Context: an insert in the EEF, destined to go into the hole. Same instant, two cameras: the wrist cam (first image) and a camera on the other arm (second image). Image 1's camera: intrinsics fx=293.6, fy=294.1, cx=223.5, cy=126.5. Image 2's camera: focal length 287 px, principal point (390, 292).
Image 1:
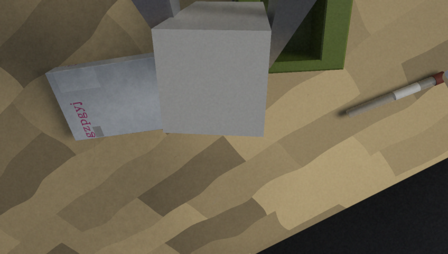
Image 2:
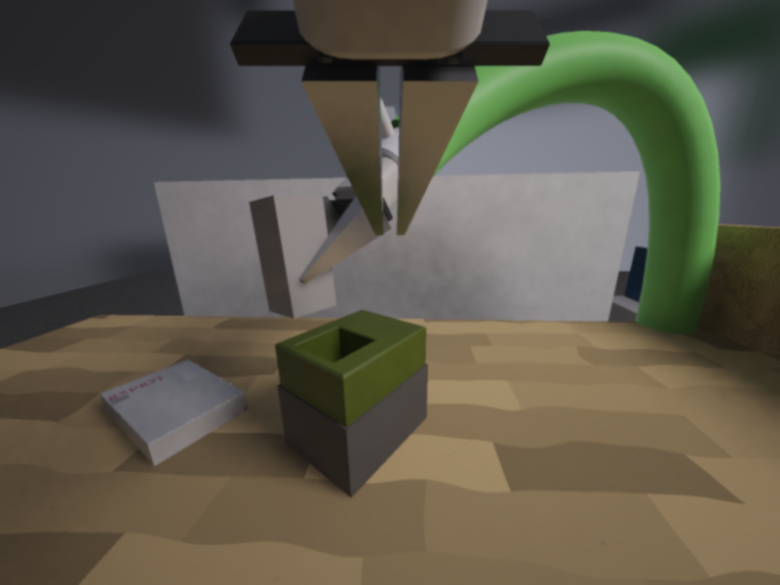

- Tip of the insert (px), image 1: (228, 36)
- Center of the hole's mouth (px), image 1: (291, 30)
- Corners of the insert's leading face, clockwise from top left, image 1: (195, 1), (263, 1), (259, 68), (198, 66)
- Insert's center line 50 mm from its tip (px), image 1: (221, 57)
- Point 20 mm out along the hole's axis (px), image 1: (298, 36)
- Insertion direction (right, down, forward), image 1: [0.00, -0.48, 0.88]
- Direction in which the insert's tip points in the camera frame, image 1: [0.09, -0.48, 0.87]
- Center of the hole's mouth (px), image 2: (336, 342)
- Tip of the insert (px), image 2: (303, 308)
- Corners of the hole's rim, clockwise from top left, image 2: (296, 344), (338, 326), (375, 339), (333, 362)
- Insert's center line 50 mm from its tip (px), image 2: (293, 250)
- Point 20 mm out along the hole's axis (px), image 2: (334, 318)
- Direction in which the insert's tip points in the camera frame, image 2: [0.08, 0.97, 0.23]
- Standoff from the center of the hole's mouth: 18.2 mm
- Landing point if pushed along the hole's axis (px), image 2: (305, 327)
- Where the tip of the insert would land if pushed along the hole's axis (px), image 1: (228, 30)
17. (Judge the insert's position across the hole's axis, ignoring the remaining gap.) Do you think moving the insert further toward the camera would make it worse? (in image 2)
No
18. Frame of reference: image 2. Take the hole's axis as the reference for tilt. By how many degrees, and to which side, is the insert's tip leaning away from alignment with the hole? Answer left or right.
3 degrees, right
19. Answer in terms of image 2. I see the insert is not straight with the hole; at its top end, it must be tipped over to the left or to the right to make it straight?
It must be tipped to the right.
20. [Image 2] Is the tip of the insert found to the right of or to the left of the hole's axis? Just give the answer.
Left
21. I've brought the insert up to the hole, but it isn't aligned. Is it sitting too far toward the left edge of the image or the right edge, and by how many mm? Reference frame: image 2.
The left edge, 24.1 mm
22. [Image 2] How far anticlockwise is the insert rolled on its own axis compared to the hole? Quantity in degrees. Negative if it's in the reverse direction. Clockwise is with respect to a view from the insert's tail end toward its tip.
-3
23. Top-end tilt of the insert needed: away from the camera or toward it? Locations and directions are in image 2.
The top end needs tilting 4° toward the camera.
